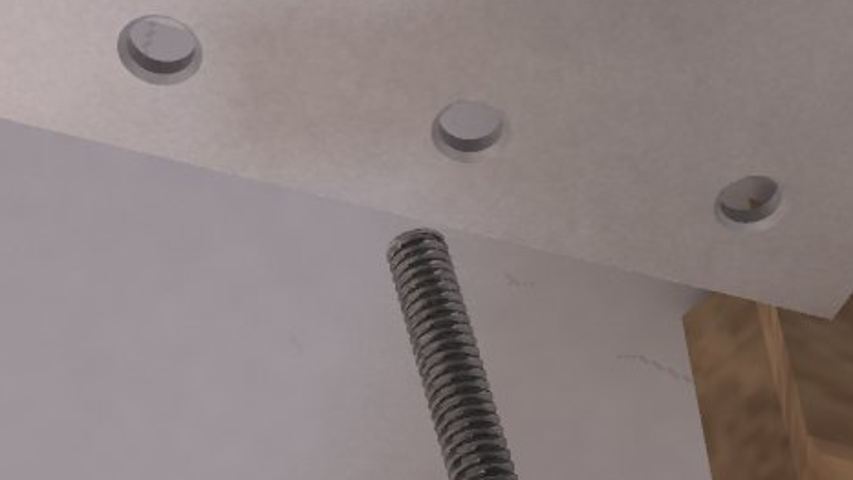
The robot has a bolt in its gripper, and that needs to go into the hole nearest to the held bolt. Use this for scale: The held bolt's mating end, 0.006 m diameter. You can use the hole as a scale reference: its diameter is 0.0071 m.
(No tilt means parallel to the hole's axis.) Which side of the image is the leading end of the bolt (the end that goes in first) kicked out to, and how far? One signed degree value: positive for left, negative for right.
13°
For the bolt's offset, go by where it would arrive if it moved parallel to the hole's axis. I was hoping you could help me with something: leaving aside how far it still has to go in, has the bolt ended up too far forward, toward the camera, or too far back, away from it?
forward
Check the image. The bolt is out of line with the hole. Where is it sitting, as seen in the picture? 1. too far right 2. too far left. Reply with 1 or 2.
2
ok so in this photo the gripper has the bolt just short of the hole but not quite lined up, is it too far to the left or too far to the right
too far to the left
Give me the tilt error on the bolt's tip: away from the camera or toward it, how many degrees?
Toward the camera, 13°
